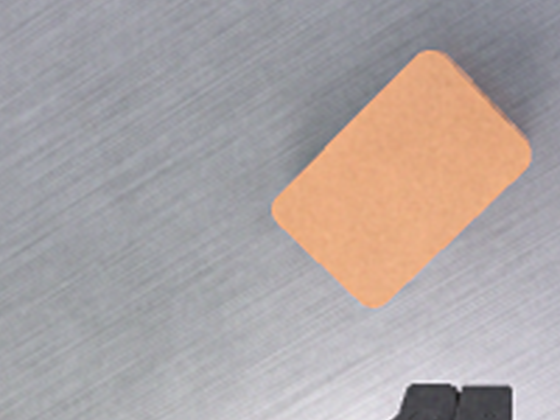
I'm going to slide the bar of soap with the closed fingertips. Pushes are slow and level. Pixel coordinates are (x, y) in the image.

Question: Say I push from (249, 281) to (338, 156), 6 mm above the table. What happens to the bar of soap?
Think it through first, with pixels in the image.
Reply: In the image, it goes mostly up.
The center of mass is at (405, 178).
The push's line passes left of the center of mass.
Pushing up, left of the center of mass, turns it clockwise.
Answer: It slides, and turns clockwise by about 30° (seen from above).
